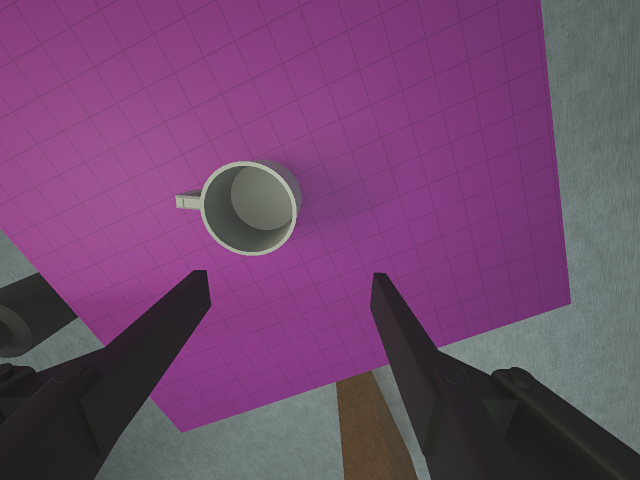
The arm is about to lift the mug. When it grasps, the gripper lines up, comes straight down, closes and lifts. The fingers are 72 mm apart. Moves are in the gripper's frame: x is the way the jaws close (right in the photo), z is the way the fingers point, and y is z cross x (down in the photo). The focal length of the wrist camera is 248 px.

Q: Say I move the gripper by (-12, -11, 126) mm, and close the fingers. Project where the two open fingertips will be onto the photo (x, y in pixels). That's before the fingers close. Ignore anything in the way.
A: (250, 206) and (330, 207)

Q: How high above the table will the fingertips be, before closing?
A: 66 mm

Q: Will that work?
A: Yes

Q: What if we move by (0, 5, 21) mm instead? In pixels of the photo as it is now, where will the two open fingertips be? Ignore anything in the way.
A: (226, 276) and (362, 278)

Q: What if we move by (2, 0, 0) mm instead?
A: (214, 288) and (376, 291)

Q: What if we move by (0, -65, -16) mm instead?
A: (161, 123) and (402, 130)

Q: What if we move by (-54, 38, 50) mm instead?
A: (164, 299) and (271, 300)
